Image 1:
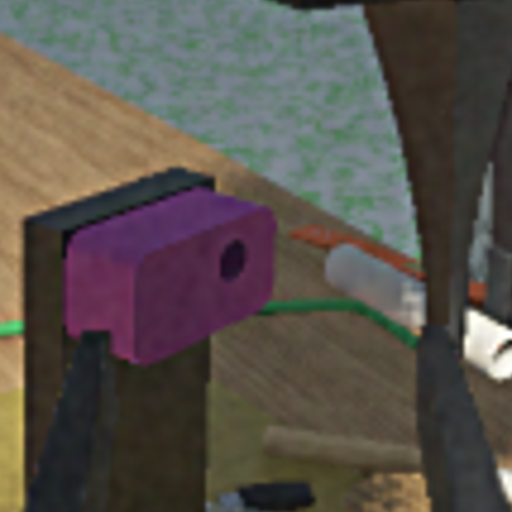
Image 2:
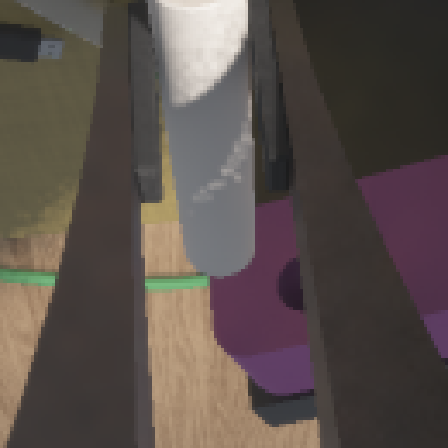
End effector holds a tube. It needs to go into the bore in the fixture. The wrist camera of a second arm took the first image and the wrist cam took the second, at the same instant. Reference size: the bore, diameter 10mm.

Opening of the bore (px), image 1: [233, 261]
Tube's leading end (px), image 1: [341, 265]
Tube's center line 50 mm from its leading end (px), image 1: [495, 350]
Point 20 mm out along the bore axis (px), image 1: [301, 283]
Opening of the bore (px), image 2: [307, 282]
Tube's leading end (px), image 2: [219, 244]
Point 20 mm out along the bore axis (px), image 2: [268, 227]
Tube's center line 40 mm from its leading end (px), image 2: [202, 59]
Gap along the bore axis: 26.9 mm
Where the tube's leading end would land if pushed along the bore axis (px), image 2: [278, 316]
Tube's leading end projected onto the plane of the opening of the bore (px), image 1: [247, 235]

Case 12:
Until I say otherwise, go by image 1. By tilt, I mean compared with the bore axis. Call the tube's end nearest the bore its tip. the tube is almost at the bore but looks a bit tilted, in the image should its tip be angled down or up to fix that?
its tip should be angled down.

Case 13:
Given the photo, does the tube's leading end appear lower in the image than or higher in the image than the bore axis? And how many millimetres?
Higher, 6.6 mm

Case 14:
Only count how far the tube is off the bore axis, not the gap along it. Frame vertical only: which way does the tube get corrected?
Toward the bottom

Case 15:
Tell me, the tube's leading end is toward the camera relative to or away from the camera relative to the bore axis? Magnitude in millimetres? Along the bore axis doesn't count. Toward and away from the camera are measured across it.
Away, 2.6 mm

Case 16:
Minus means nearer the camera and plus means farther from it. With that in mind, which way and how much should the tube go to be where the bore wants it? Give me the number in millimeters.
-2.6 mm

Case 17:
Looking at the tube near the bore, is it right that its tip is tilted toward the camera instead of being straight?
No

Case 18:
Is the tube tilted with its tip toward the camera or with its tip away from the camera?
It's tilted 16° with its tip away from the camera.
